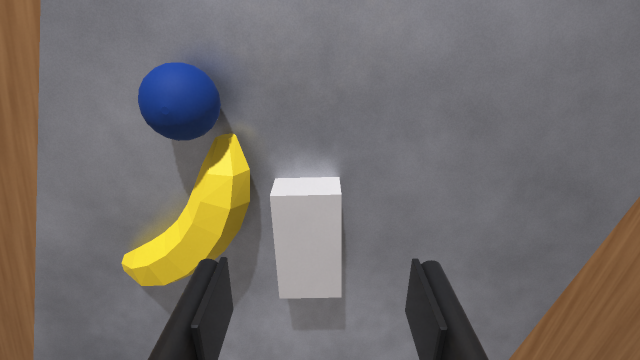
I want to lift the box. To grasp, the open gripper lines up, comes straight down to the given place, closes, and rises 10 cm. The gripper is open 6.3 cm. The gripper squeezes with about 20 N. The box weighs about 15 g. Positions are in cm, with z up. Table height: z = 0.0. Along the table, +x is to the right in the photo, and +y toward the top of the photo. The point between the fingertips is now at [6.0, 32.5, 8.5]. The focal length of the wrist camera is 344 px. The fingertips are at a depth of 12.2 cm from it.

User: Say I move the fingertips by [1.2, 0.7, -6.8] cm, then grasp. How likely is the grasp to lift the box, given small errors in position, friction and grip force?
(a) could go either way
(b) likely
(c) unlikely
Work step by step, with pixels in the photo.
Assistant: Open fingertips: [282, 185] and [401, 186]
Their height above the table: 1.7 cm
Way in: a finger hits the box at [279, 210].
Answer: c
